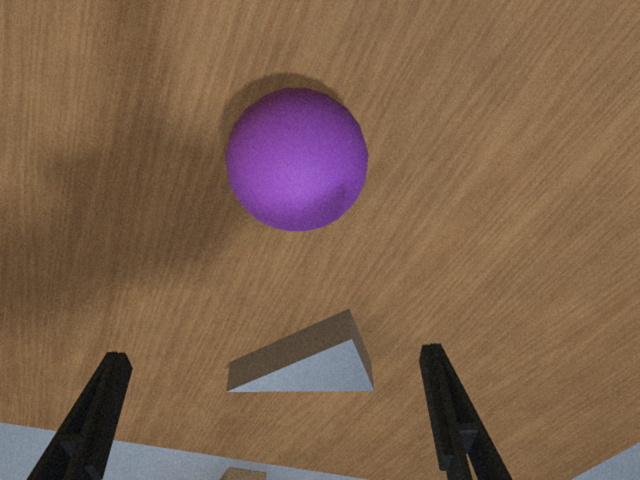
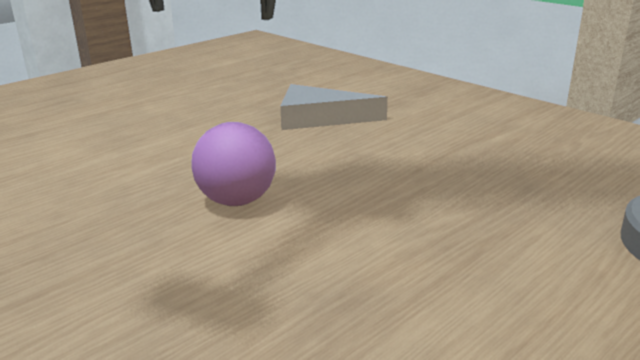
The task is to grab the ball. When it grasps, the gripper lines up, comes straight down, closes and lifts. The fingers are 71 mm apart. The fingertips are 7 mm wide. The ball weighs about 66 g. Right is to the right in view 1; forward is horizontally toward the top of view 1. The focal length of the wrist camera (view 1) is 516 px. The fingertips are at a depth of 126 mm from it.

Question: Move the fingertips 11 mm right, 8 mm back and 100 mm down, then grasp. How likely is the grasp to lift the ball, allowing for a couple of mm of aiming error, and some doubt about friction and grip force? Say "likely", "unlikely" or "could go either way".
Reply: could go either way
